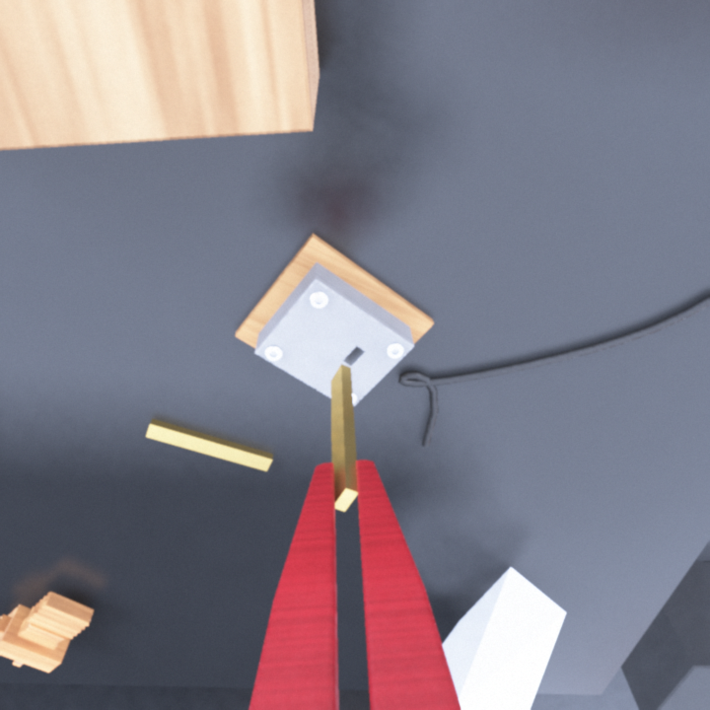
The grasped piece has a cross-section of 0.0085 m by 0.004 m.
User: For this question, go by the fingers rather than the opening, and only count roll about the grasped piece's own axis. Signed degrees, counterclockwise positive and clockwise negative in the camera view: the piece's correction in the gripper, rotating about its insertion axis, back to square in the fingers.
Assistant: 32.0°

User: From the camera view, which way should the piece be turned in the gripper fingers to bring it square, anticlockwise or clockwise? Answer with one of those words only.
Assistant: anticlockwise

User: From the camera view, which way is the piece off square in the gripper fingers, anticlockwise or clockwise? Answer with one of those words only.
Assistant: clockwise

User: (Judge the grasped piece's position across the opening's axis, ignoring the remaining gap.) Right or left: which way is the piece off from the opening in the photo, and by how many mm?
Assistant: Left, 5.3 mm

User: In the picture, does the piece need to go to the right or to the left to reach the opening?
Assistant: It needs to go to the right.

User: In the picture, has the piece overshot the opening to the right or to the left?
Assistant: It has overshot to the left.

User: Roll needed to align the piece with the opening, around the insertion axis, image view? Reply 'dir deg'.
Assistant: cw 10.9

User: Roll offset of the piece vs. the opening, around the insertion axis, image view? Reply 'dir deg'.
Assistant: ccw 10.9

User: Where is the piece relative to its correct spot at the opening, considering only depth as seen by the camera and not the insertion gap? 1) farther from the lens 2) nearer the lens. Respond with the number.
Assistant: 2
